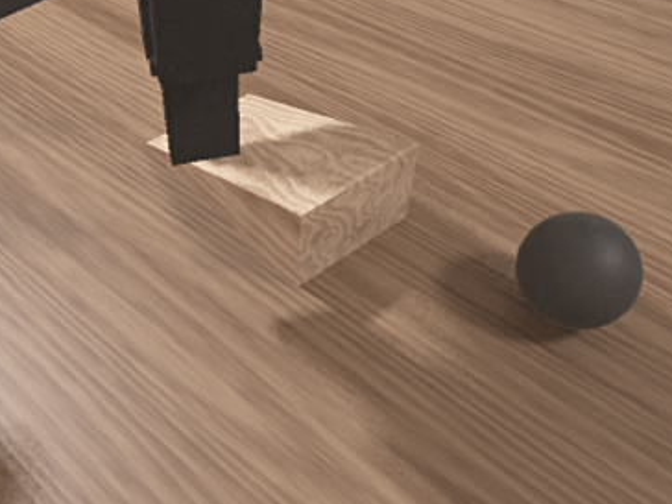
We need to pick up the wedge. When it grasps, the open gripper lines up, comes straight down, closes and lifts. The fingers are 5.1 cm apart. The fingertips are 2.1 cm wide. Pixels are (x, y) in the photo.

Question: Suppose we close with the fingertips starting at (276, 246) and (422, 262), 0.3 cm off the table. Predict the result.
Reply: A finger hits the wedge on the way in.
